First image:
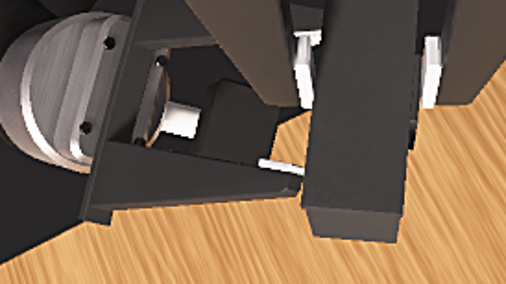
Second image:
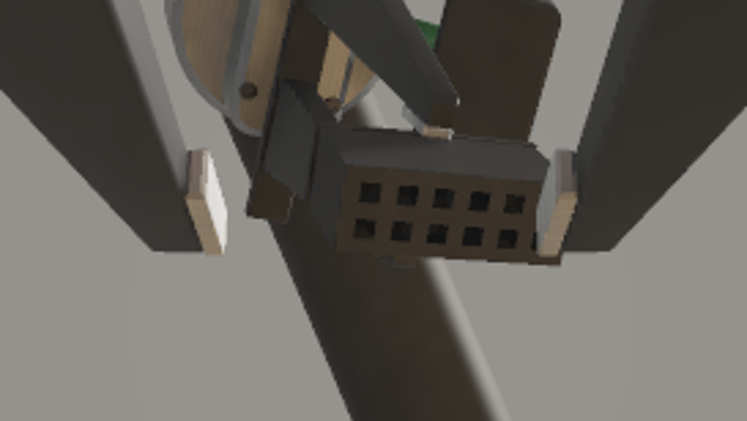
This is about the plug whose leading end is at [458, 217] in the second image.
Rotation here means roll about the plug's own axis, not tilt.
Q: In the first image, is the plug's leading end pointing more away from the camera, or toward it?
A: away

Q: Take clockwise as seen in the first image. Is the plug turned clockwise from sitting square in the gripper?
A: yes
